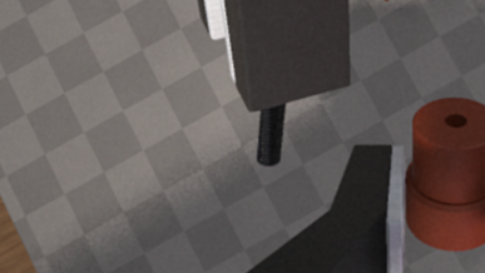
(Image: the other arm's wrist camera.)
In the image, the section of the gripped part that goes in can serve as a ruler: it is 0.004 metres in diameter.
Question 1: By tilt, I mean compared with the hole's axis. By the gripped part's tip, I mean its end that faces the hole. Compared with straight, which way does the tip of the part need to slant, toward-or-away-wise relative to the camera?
Away from the camera

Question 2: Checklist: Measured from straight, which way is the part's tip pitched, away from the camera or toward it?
The tip is pitched 4° toward the camera.

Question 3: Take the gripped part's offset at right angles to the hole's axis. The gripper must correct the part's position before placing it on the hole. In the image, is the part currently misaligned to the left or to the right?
To the left

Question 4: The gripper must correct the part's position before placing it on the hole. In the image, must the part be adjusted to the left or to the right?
To the right

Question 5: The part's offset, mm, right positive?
-33 mm

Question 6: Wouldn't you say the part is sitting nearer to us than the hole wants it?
Yes

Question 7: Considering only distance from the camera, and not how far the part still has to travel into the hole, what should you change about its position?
Move it farther from the camera

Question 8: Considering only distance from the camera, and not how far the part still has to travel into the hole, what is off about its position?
It is too close to the camera

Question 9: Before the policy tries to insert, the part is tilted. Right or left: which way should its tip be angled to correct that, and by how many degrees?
Right, 9 degrees
